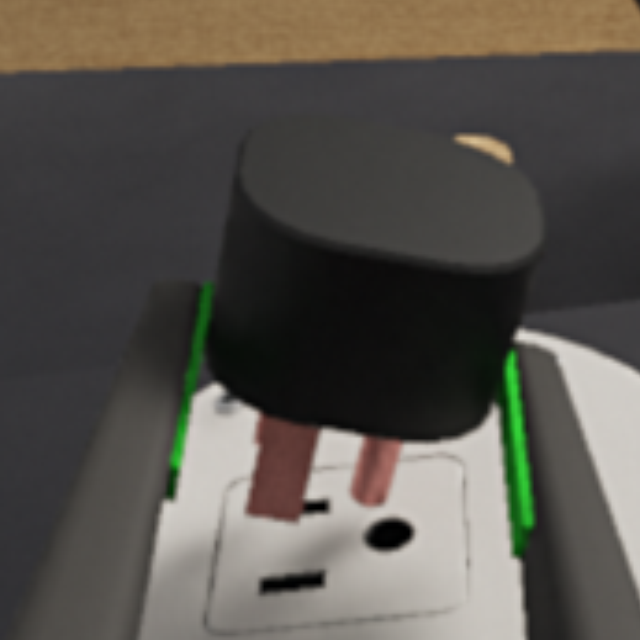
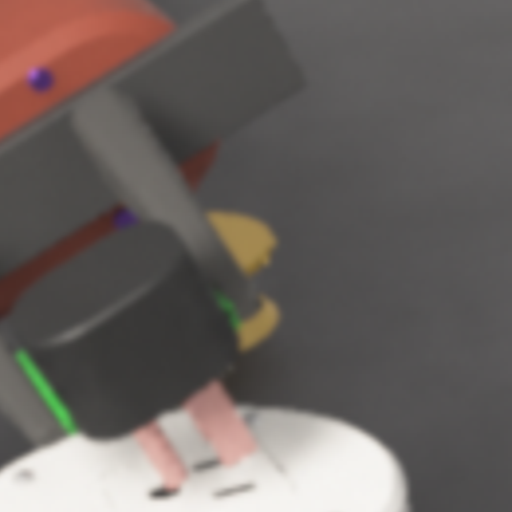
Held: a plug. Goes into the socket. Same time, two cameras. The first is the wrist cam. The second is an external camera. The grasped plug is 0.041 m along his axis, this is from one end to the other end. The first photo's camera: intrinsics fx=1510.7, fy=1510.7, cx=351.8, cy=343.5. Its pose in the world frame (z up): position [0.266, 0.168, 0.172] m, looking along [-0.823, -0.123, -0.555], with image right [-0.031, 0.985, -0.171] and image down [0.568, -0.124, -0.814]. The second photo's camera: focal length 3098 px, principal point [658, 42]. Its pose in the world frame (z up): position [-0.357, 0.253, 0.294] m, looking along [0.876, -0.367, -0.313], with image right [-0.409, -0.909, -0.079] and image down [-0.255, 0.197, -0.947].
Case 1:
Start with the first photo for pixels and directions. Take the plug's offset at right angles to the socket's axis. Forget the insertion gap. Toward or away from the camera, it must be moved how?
Toward the camera

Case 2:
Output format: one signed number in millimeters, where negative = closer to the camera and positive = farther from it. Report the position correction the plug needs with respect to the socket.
-4

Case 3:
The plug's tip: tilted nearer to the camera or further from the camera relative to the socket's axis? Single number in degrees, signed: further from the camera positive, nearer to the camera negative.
+4

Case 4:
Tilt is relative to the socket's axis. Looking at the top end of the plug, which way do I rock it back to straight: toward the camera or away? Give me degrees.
Away from the camera, 4°

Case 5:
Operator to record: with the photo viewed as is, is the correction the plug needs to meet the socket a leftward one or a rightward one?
Rightward

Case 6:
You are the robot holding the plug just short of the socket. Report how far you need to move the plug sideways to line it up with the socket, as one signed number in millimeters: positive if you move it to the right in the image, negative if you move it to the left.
+1 mm
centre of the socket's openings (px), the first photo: [339, 539]
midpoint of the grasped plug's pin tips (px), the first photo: [318, 488]
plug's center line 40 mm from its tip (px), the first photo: [391, 193]
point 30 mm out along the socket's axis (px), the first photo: [288, 328]
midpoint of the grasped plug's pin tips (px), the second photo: [207, 462]
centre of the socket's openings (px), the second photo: [196, 484]
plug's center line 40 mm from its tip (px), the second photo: [97, 284]
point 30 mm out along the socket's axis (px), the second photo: [174, 328]
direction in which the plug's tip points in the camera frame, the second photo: [0.40, 0.81, 0.43]
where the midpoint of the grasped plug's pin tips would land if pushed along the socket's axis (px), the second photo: [210, 489]
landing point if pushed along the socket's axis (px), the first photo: [326, 522]
